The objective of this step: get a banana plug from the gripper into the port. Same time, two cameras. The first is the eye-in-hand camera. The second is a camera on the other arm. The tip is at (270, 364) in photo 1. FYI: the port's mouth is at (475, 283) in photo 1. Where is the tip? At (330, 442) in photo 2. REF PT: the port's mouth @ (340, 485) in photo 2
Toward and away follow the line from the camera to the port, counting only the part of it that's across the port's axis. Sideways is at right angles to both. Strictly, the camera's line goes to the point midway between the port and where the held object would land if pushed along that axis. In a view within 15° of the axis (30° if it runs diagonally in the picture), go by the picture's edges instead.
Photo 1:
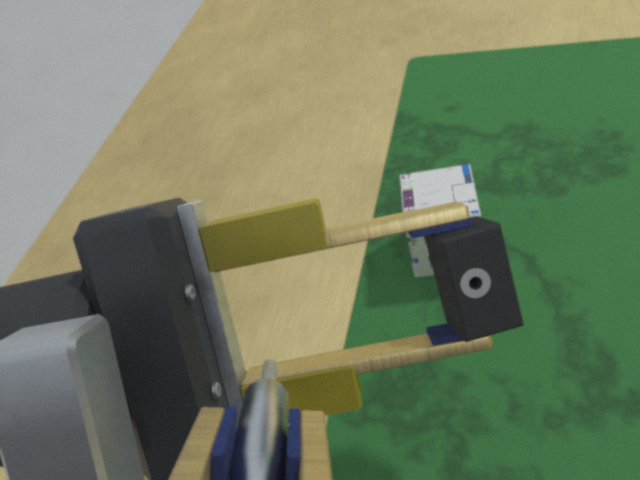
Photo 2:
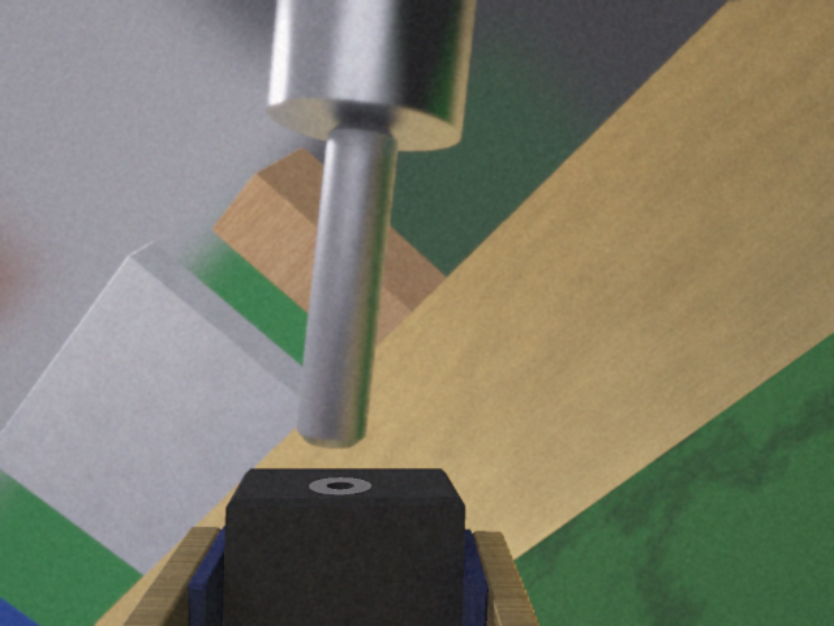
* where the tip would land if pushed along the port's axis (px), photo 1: (273, 339)

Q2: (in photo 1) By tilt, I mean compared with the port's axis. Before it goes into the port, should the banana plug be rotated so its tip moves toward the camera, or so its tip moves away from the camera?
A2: It should be rotated so its tip moves away from the camera.

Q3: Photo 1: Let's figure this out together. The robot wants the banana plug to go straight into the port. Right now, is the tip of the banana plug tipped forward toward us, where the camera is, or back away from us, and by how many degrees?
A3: Forward toward us, 4 degrees.

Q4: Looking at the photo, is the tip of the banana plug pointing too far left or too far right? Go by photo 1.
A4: It's pointing too far right.

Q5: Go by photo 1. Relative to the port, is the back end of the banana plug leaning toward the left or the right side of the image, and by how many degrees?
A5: Toward the left side, 2 degrees
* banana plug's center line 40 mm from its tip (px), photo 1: (259, 458)
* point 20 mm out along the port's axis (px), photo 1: (500, 299)
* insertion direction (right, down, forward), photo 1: [-0.04, -0.15, 0.99]
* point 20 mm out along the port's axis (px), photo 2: (343, 356)
